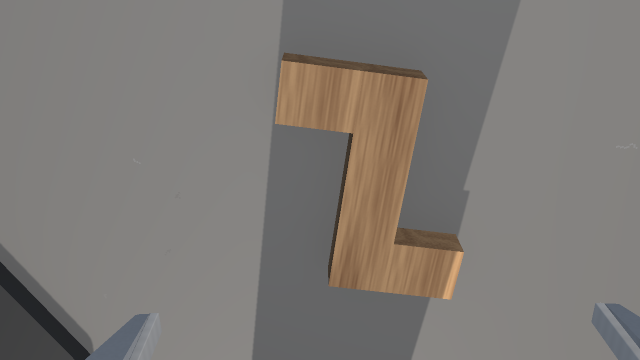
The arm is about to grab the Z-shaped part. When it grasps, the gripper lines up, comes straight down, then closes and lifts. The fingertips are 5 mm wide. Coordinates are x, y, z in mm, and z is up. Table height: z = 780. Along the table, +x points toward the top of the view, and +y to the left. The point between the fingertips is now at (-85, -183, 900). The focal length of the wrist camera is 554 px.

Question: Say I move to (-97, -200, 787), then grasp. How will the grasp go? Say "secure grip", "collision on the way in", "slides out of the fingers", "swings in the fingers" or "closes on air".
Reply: secure grip

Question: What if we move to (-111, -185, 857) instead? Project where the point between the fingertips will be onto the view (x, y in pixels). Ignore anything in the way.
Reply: (365, 299)

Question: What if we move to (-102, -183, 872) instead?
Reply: (363, 303)
